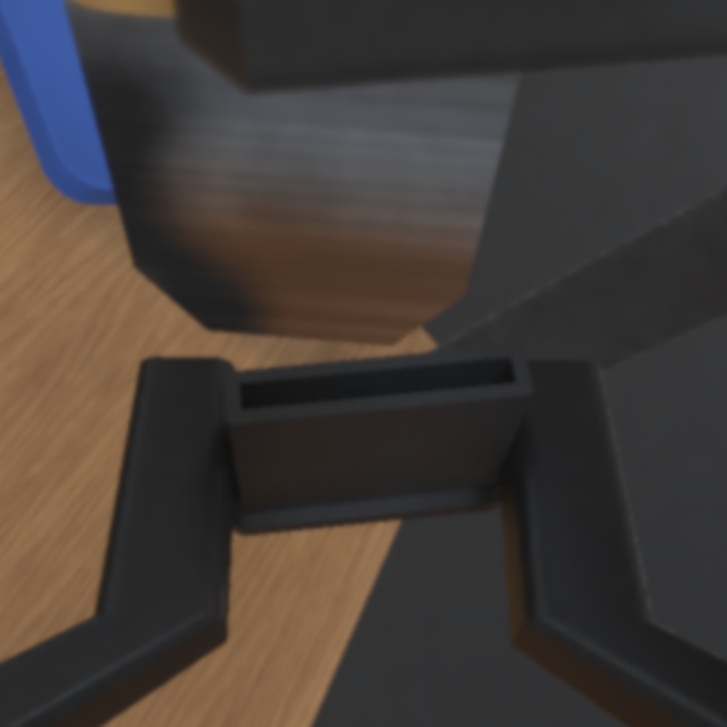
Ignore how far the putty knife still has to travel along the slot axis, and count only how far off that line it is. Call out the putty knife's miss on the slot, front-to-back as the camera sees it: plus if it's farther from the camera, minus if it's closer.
-2.3 mm
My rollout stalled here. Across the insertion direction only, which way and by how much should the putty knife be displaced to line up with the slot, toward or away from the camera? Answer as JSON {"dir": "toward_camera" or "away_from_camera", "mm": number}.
{"dir": "away_from_camera", "mm": 2.3}
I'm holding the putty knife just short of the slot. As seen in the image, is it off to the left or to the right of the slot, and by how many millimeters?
To the left, 6.2 mm
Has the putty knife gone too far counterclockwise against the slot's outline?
No
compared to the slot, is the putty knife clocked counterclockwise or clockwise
clockwise
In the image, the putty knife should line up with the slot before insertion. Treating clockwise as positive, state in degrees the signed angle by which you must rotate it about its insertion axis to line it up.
-12°
